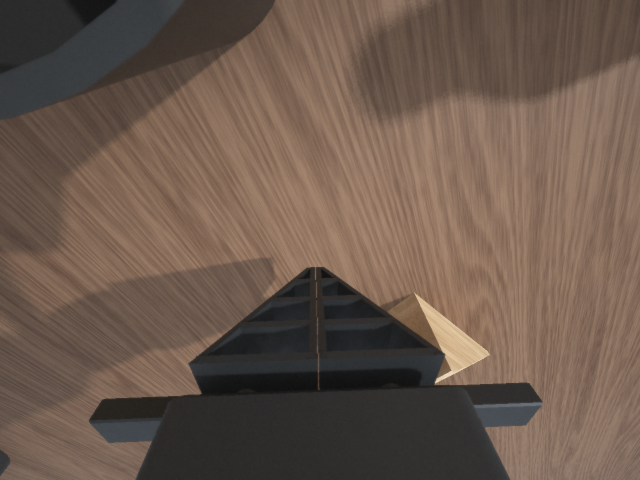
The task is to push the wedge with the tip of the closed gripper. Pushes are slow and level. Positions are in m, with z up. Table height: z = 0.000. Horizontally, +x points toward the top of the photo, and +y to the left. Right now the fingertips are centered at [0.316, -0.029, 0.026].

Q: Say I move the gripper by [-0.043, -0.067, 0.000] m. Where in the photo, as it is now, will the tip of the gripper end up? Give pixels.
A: [441, 340]

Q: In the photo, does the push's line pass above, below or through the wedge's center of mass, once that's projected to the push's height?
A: Above it

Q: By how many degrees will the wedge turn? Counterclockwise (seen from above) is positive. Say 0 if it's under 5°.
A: -20

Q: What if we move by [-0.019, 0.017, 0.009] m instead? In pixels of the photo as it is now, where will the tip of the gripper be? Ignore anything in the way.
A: [279, 326]

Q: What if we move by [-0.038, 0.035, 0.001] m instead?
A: [248, 340]
